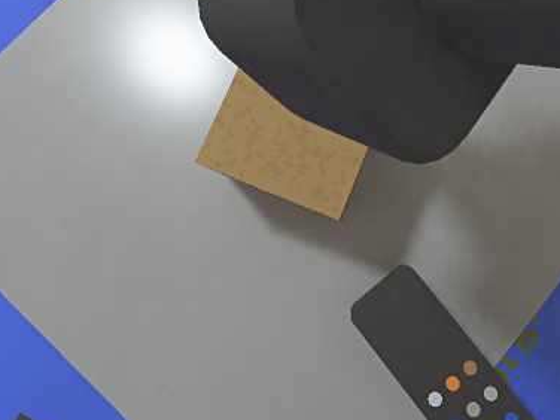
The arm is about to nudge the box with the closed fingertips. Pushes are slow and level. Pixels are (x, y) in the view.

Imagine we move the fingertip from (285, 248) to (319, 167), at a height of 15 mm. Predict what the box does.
It slides, and turns counterclockwise by about 30° (seen from above).
